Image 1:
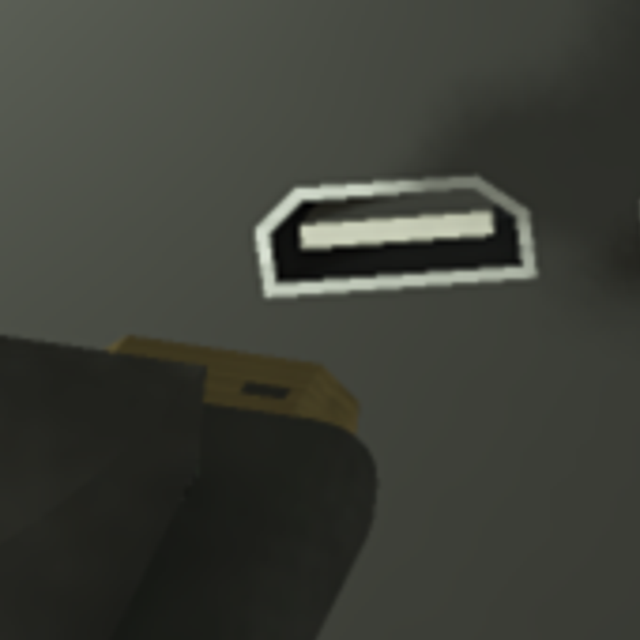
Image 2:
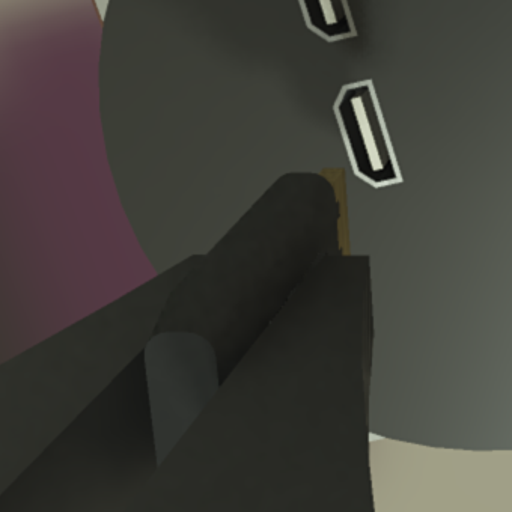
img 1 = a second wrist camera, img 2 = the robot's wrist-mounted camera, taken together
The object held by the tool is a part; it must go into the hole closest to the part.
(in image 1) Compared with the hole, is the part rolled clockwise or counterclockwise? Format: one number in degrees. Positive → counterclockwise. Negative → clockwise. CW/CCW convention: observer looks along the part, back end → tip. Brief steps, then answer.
Across its tip, its midline runs from (84, 367) to (360, 408)
Matched to the hole, that would run from (85, 398) to (359, 378)
So it's rolled about 14° clockwise
Answer: -14
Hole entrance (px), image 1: (393, 234)
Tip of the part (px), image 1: (222, 388)
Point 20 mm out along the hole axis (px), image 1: (308, 371)
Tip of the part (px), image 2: (331, 219)
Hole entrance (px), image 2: (365, 135)
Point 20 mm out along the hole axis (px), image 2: (324, 186)
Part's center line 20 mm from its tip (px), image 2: (277, 292)
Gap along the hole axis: 21.4 mm
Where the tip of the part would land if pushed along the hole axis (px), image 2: (373, 161)
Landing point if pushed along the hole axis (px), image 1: (325, 239)
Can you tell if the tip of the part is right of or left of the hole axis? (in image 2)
Right
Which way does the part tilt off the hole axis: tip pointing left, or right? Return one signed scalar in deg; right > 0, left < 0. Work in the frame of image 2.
0
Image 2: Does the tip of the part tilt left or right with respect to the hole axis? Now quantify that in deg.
0°
